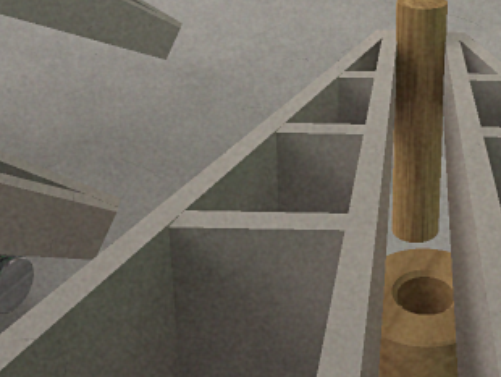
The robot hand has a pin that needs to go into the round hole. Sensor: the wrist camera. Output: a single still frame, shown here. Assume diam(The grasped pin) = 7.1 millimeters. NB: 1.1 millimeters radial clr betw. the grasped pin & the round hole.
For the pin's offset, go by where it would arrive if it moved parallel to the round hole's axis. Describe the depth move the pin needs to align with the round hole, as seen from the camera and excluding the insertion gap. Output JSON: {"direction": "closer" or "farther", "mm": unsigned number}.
{"direction": "farther", "mm": 1.7}

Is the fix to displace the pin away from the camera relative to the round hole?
Yes

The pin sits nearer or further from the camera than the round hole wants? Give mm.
Nearer, 1.7 mm.

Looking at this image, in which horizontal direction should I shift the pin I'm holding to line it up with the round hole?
To the right.
